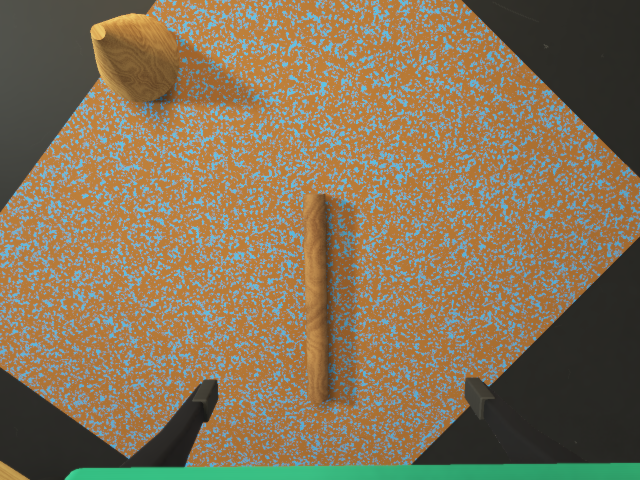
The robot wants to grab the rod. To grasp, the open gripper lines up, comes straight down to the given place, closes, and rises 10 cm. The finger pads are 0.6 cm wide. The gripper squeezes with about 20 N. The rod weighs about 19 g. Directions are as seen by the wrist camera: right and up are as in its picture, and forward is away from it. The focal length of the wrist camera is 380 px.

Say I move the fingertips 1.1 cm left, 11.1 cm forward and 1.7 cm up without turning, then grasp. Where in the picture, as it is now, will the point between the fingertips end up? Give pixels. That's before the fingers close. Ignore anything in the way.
[317, 302]

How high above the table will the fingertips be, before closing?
2.2 cm

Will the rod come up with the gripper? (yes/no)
no
